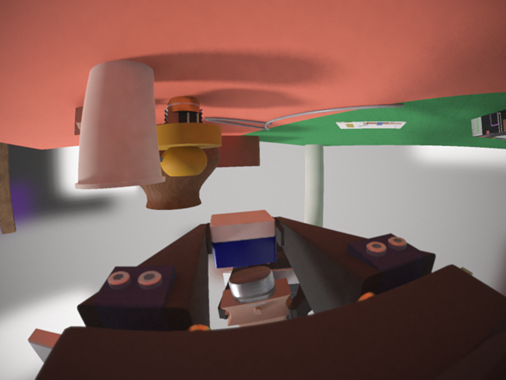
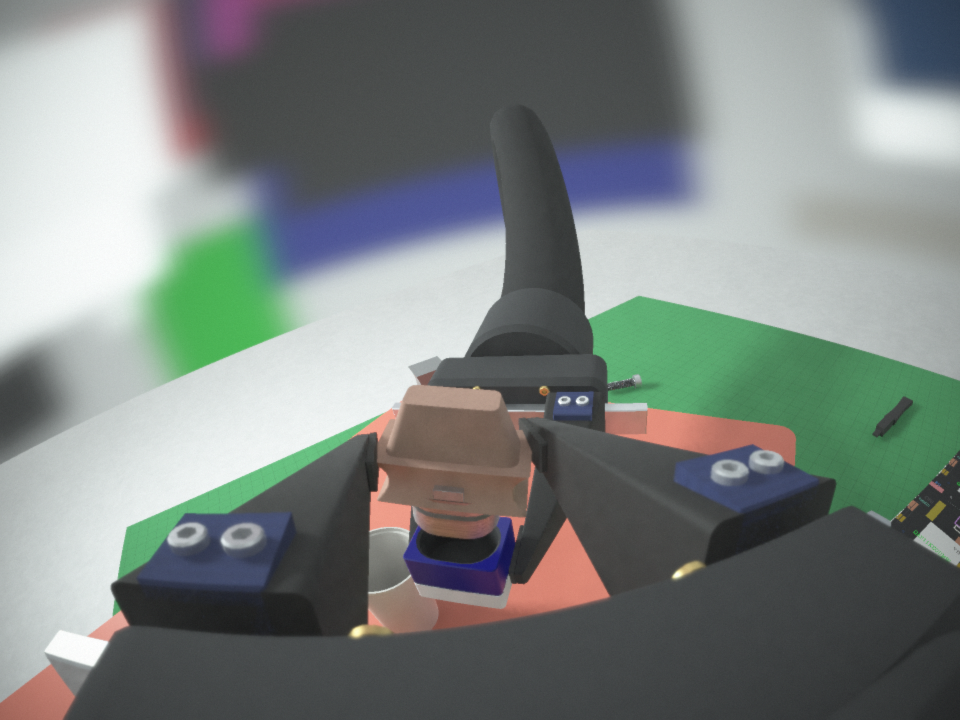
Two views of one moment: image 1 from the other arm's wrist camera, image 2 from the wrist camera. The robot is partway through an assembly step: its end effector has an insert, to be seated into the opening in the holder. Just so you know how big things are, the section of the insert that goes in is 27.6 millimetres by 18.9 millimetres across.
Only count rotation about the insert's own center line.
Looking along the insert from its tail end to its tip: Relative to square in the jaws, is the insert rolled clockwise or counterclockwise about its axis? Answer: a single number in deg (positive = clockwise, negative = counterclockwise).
17.8

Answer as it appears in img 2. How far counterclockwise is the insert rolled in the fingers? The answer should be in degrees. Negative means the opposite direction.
-17.8

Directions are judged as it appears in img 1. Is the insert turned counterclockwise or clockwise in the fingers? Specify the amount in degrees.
17.8 degrees counterclockwise
